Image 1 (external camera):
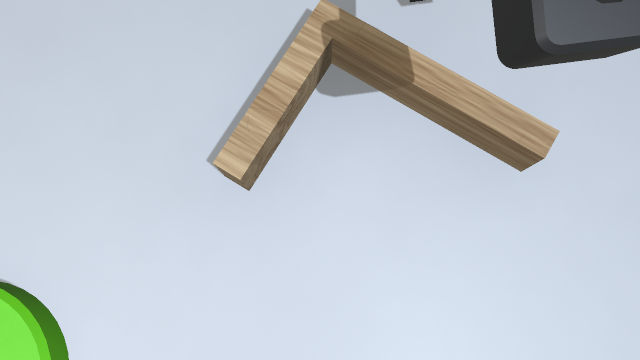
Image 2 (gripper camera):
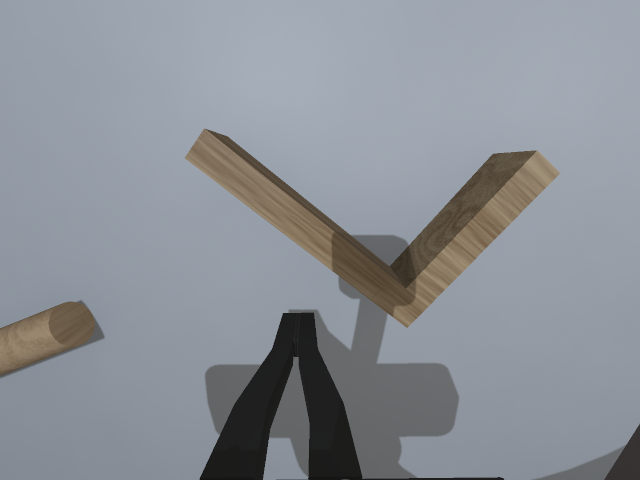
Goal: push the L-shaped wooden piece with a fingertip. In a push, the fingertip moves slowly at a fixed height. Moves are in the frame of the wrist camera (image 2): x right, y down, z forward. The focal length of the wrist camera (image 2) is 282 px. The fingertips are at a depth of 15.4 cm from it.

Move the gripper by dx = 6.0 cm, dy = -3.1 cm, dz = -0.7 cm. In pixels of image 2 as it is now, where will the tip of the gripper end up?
(412, 265)

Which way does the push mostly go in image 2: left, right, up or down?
right

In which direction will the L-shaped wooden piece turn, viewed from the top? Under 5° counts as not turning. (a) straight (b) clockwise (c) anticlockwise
c

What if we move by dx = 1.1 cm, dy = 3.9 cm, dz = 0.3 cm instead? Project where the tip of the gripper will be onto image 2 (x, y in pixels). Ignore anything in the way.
(318, 389)

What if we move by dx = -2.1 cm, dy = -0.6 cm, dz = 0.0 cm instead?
(259, 309)

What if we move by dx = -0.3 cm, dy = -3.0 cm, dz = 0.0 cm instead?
(293, 266)

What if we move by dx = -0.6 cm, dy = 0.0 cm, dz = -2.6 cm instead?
(281, 337)
